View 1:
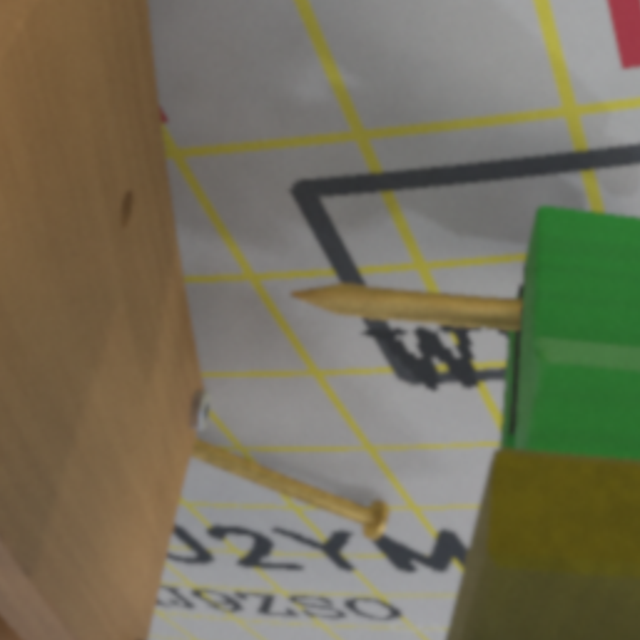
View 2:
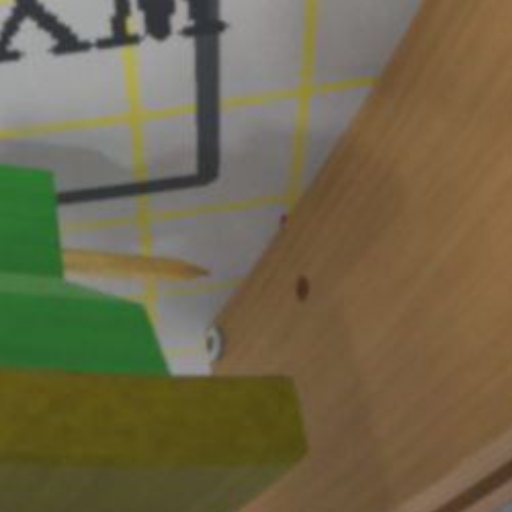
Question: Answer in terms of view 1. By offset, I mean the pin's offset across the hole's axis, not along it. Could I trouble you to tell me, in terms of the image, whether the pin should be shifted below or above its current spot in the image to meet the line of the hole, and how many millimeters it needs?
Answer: Above, 5 mm
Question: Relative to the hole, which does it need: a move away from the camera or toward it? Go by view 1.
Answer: toward
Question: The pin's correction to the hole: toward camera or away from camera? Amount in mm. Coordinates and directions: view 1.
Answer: Toward camera, 4 mm.
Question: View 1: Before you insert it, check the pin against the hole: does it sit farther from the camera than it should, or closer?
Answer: Farther
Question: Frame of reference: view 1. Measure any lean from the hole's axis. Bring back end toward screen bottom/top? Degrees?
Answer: Toward screen bottom, 3°
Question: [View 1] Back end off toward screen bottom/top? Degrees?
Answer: Toward screen top, 3°
